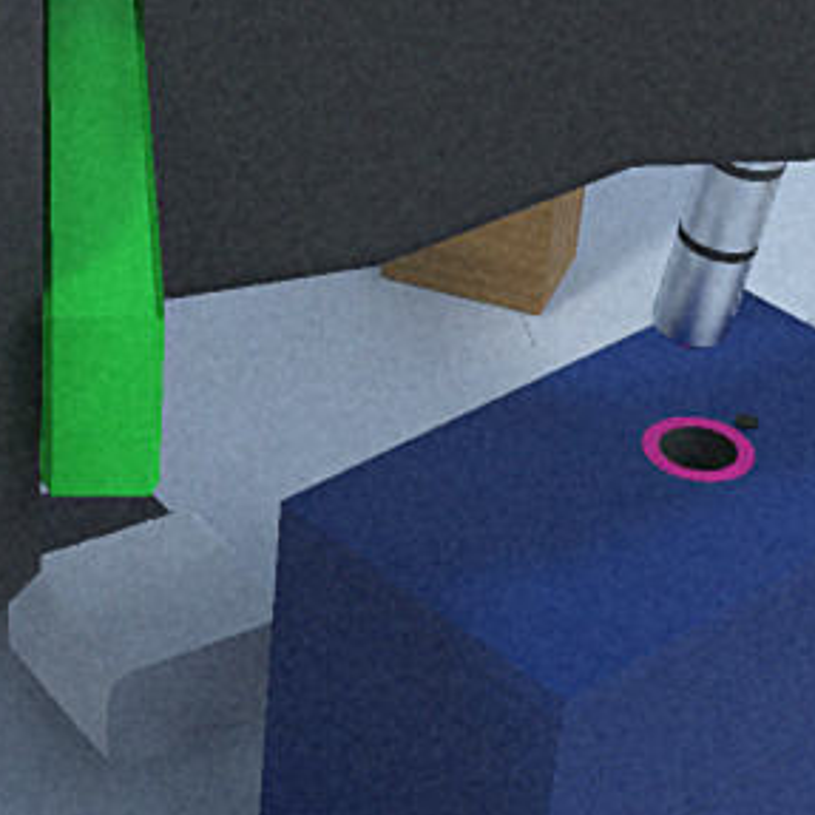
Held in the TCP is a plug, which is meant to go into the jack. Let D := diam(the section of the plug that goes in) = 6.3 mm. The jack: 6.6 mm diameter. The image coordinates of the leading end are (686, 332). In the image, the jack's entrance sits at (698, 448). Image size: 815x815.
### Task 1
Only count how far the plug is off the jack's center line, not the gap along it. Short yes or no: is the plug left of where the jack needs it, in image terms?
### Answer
Yes
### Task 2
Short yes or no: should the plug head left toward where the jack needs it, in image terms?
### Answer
No
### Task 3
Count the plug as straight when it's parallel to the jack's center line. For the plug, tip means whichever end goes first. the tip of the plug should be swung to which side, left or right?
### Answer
right
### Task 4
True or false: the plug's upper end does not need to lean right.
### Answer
true
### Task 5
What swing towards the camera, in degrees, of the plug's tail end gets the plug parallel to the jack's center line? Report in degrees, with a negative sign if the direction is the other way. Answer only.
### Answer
-2
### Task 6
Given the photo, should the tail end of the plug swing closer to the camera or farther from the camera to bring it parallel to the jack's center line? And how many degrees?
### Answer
farther, 2°
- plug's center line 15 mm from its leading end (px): (738, 175)
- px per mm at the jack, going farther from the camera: 6.7
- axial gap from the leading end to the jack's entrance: 11 mm
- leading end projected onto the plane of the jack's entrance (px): (667, 443)
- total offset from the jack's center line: 3 mm
